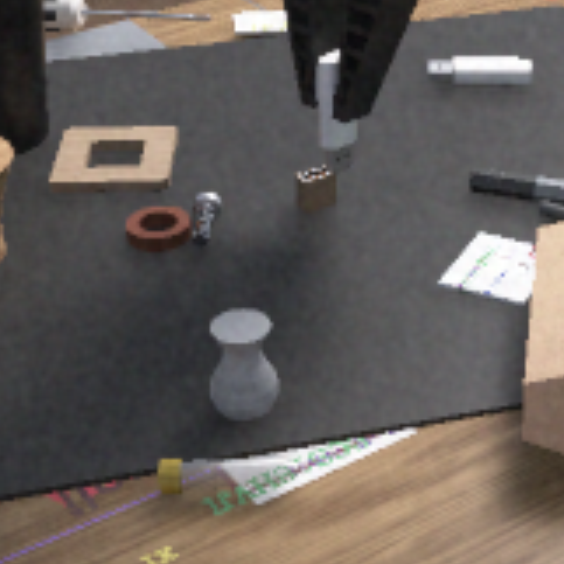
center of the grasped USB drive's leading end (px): (339, 168)
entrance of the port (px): (315, 173)
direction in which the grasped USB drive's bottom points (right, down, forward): [0.01, 0.91, 0.41]
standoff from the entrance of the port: 6.8 mm
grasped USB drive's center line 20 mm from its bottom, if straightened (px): (338, 125)

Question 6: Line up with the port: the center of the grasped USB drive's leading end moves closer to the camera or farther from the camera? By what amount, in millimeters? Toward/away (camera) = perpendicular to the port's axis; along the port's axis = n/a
Unclear from this view: probably between 5.0 mm farther and 18.0 mm farther. I'd look again from closer, or from another side.

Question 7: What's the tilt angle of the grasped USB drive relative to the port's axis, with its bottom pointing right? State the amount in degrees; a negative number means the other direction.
1

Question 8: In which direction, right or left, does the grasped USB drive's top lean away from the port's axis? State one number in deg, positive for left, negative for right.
1

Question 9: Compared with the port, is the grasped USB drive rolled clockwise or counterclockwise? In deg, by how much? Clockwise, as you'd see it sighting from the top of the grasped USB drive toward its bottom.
Unclear from this view: somewhere between 12° clockwise and 43° counterclockwise. I'd look again from closer, or from another side.
